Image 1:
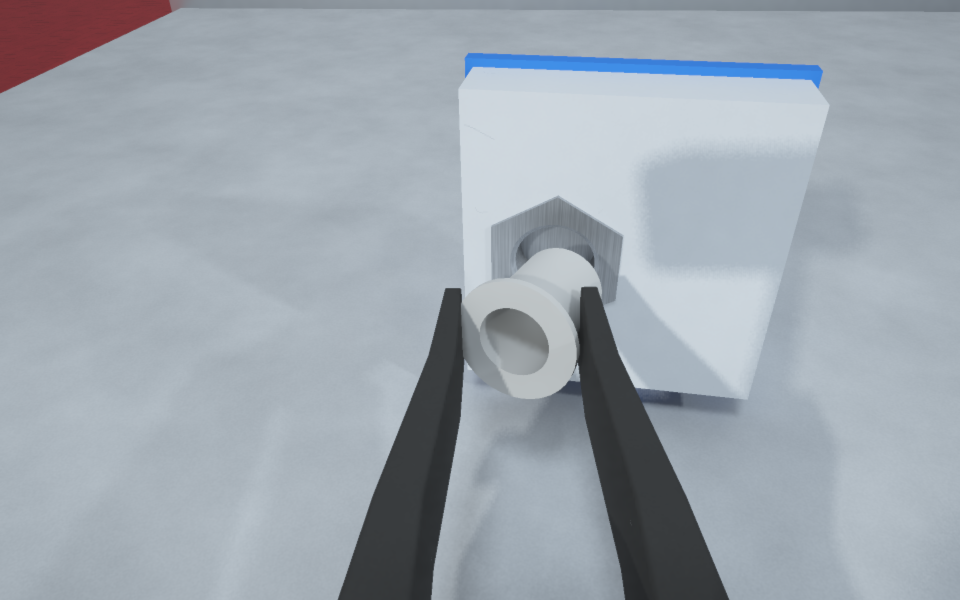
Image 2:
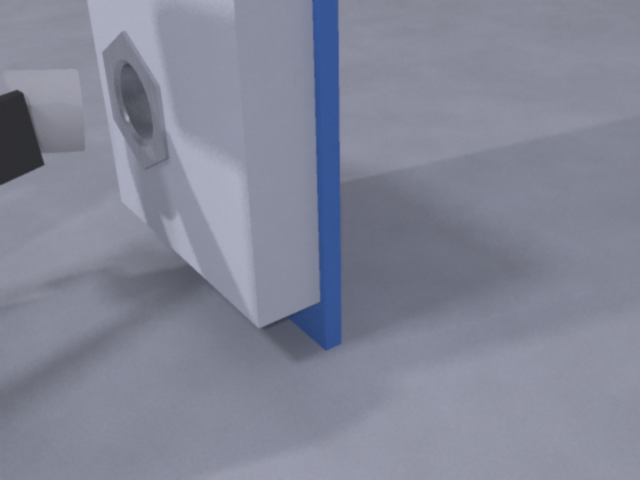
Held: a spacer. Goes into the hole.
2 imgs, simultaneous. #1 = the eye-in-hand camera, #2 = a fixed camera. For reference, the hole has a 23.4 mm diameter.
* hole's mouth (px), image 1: [554, 264]
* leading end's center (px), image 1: [560, 287]
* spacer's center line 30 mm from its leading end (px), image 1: [516, 338]
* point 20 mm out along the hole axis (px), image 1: [547, 302]
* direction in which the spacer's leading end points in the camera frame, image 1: [0.44, -0.41, 0.80]
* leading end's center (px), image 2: [80, 110]
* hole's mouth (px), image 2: [132, 103]
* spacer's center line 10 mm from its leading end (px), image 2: [42, 112]
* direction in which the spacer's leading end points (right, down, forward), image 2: [0.94, -0.09, 0.33]
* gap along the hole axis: 16.9 mm
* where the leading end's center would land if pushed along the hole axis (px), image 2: [135, 96]
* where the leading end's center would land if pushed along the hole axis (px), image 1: [565, 256]
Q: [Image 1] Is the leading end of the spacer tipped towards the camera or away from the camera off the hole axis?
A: away
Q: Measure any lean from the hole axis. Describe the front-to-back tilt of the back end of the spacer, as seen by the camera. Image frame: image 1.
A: Leaning toward the camera
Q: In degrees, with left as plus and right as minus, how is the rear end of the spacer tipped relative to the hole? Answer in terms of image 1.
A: +16°
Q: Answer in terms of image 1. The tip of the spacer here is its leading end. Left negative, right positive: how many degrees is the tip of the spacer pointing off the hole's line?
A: 16°
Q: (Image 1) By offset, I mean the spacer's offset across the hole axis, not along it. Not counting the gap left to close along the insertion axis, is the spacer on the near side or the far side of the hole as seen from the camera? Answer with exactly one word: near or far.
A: near
